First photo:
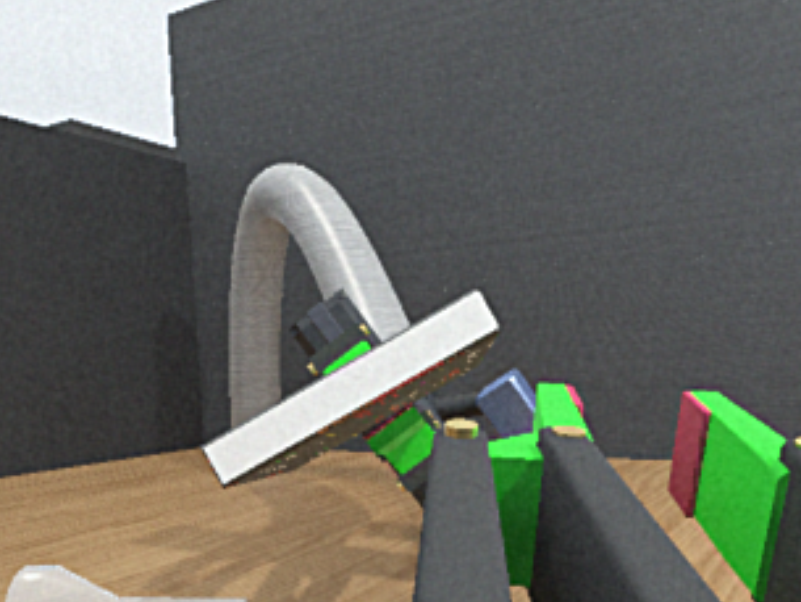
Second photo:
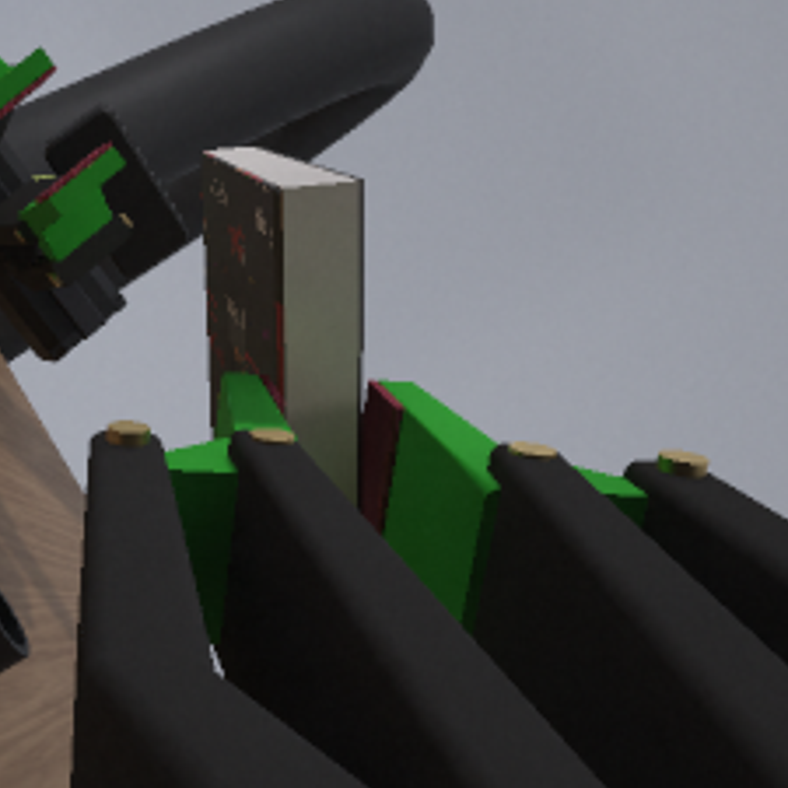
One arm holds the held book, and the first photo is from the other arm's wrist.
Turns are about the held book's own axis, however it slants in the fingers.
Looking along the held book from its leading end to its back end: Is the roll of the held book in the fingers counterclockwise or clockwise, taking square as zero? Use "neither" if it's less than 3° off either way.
Clockwise
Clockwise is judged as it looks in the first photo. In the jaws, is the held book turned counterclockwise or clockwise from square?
Clockwise
